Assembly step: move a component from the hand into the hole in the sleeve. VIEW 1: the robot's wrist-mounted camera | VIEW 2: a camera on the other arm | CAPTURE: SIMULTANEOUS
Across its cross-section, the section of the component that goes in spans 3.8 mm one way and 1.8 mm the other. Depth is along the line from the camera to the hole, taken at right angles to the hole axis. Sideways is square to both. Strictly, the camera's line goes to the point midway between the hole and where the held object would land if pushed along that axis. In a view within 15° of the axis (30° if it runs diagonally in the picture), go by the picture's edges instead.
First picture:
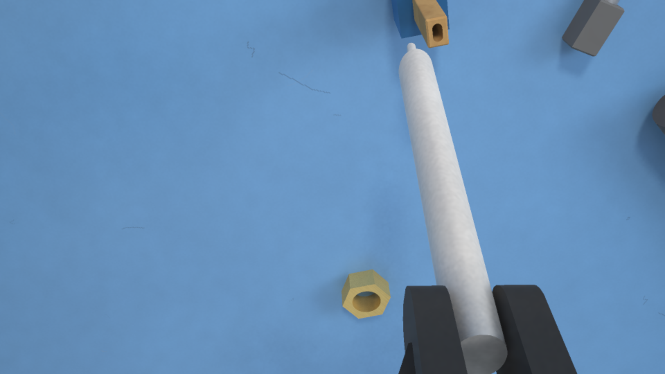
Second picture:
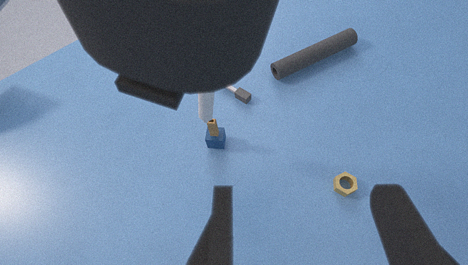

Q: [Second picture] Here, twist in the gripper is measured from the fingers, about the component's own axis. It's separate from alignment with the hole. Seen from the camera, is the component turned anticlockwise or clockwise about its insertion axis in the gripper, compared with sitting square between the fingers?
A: Anticlockwise
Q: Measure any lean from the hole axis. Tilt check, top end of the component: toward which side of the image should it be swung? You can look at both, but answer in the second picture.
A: Left
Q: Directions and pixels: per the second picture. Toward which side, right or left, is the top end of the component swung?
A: right
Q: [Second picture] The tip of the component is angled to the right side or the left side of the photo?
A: It is angled to the left side.
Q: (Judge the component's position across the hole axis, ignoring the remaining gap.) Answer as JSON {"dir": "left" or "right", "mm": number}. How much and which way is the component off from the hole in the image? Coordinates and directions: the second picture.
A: {"dir": "left", "mm": 4}
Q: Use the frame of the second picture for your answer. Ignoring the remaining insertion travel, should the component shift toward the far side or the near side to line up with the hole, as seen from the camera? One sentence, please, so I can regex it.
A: It should shift toward the far side.
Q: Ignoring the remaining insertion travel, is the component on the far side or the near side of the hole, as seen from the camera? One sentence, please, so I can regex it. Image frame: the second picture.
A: It is on the near side.
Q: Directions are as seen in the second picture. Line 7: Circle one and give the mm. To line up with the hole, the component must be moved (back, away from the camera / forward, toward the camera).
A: Back, away from the camera, 6 mm
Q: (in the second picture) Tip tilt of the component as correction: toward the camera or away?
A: As correction, the tip should be tilted 7° toward the camera.
